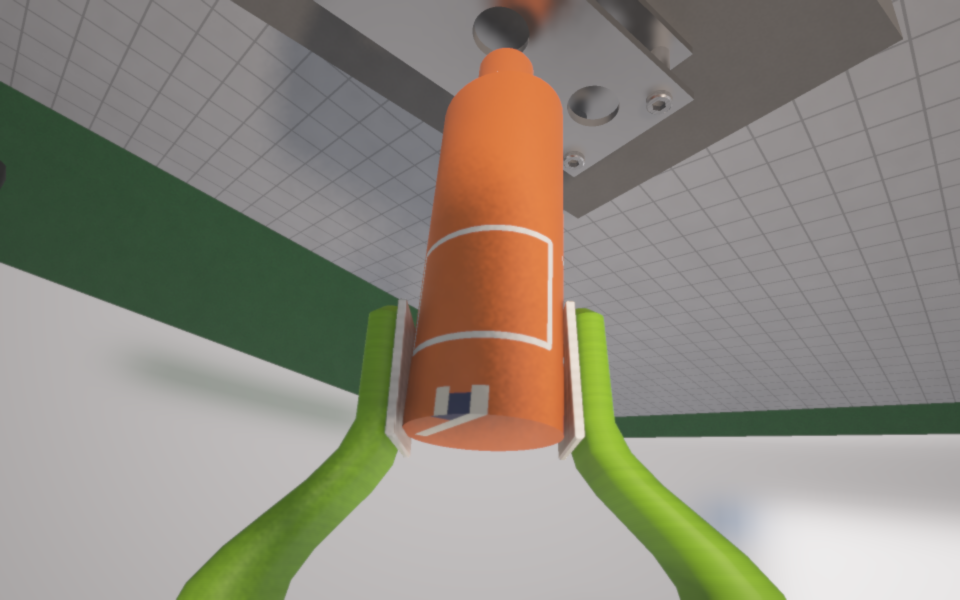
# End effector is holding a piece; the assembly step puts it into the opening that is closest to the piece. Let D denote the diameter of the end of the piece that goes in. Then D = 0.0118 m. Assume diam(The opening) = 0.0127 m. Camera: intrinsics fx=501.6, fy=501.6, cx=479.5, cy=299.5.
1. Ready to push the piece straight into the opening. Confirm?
Not yet. Tilt the piece's back end 5° left, pivoting on its tip. Move the piece 2.8 mm left and 2.5 mm towards the camera. Then slide it straight in.
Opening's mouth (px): [500, 34]
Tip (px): [506, 71]
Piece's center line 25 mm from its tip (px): [500, 158]
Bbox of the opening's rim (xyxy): [472, 6, 529, 59]
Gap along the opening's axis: 7.7 mm
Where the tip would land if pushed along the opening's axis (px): [511, 47]
